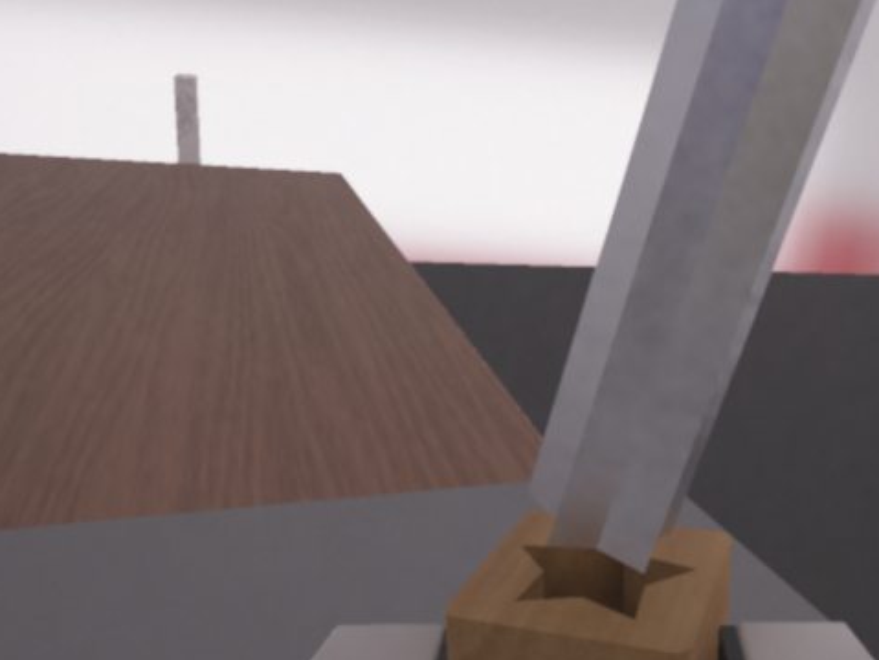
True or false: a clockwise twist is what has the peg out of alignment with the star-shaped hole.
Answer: False
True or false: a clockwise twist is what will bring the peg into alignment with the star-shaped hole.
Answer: True
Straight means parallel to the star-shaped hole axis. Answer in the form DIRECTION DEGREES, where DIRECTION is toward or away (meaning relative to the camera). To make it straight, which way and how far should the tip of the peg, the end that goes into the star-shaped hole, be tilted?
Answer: toward 4.9
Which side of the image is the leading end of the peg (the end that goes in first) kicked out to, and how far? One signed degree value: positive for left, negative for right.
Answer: 16.9°
